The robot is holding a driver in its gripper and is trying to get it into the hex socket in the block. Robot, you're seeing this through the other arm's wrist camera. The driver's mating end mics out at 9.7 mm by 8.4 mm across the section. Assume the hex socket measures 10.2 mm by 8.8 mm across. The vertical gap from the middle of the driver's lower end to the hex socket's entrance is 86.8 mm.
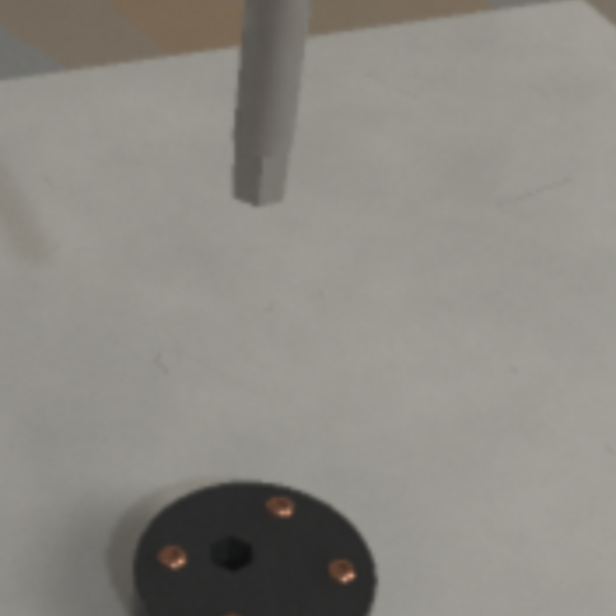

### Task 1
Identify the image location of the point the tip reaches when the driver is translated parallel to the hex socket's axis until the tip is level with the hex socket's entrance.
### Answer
(219, 546)
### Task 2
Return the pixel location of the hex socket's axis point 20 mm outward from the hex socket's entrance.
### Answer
(239, 485)
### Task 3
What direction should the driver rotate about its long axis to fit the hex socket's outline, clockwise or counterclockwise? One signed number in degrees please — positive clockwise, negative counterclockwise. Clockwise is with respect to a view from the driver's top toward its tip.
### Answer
-5.6
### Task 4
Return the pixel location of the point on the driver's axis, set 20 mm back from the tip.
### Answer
(269, 84)
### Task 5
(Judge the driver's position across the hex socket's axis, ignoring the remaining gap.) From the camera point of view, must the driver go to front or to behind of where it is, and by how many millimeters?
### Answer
To front, 1 mm
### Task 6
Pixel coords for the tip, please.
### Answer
(257, 193)
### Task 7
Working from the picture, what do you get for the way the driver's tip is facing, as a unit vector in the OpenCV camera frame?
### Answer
[-0.12, 0.70, 0.71]
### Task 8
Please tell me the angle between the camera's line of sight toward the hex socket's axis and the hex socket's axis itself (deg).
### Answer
41.9
